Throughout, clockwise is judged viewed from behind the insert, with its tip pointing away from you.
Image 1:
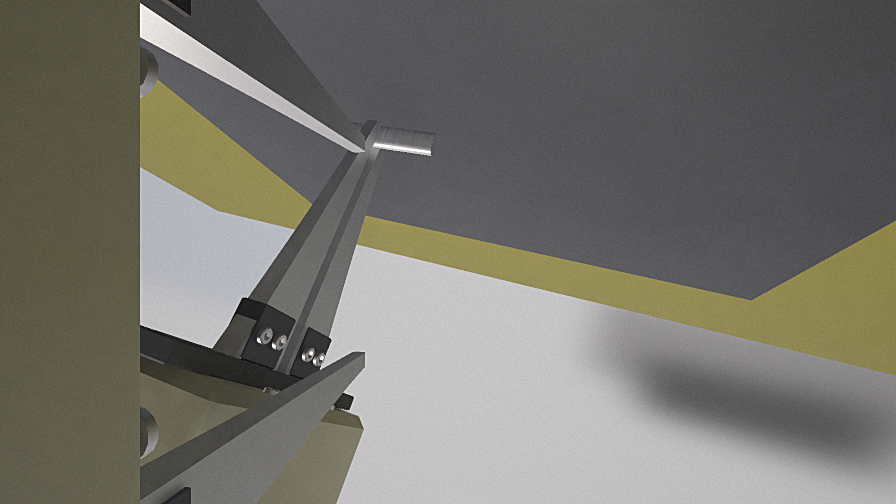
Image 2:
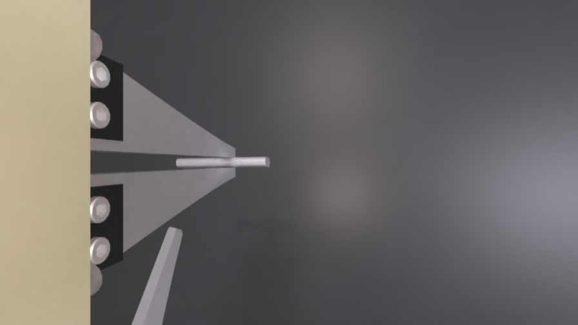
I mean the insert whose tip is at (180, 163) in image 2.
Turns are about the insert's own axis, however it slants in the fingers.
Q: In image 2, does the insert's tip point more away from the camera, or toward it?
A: Away

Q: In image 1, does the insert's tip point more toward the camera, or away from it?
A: Toward
